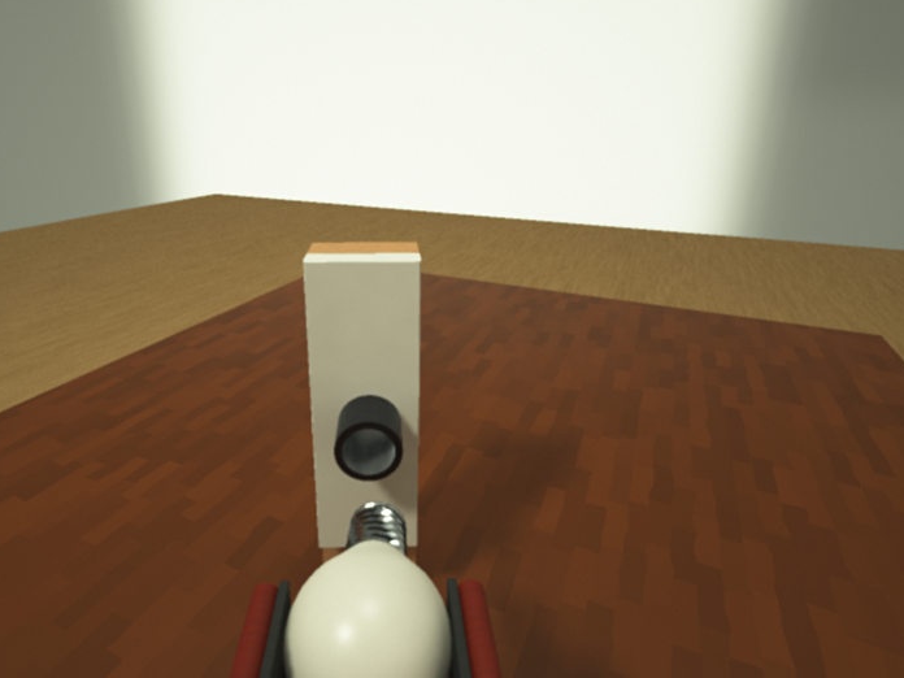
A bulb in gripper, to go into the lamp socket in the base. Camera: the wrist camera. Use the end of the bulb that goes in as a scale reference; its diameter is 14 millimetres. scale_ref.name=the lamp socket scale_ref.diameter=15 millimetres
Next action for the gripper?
Swing the bulb's tail end 3° to the right and 4° away from the viewer, pivoting on its leading end. Shift the bulb 3 mm to the left and 3 mm toward the viewer. Then slide it straight in.
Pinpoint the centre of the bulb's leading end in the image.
(378, 525)
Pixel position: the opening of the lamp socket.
(368, 452)
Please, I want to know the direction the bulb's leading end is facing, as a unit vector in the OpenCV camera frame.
[0.03, -0.23, 0.97]
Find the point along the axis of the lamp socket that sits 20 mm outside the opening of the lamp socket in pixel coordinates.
(366, 500)
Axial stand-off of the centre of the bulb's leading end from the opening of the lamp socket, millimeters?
25 mm
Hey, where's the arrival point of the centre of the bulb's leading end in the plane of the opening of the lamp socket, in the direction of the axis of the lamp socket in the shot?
(379, 461)
